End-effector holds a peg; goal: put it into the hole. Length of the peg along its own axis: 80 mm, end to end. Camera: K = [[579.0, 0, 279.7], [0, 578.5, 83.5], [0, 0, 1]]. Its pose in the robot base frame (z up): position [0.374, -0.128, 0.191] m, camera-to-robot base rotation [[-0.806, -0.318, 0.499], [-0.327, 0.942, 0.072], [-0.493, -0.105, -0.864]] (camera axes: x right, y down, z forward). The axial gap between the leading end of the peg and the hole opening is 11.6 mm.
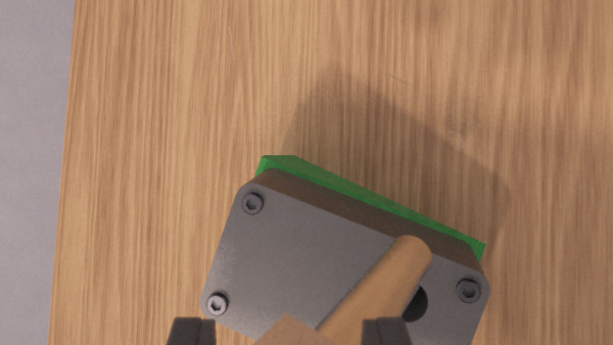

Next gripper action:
Swing the peg's rear end 16.1° to the right and 2.1° nearer to the camera, pivoting on its leading end. Move the peg 1.9 mm to the left and 15.2 mm further from the camera. Then slide it straight in.
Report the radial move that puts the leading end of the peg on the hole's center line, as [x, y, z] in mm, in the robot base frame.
[-4.2, 14.6, -1.5]
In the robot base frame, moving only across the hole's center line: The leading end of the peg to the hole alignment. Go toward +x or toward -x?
-x
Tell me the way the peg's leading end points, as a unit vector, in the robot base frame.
[0.10, -0.14, -0.98]
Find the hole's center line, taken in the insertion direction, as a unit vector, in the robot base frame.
[0.34, 0.00, -0.94]
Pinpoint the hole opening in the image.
(406, 300)
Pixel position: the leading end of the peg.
(409, 257)
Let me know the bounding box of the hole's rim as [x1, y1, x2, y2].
[384, 279, 428, 322]
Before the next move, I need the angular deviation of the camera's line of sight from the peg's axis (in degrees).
24.4
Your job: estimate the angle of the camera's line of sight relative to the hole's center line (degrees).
20.7
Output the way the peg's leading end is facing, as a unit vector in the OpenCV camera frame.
[0.45, -0.07, 0.89]
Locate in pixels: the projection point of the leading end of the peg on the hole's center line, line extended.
(407, 318)
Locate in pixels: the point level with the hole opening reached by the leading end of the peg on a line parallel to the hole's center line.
(408, 243)
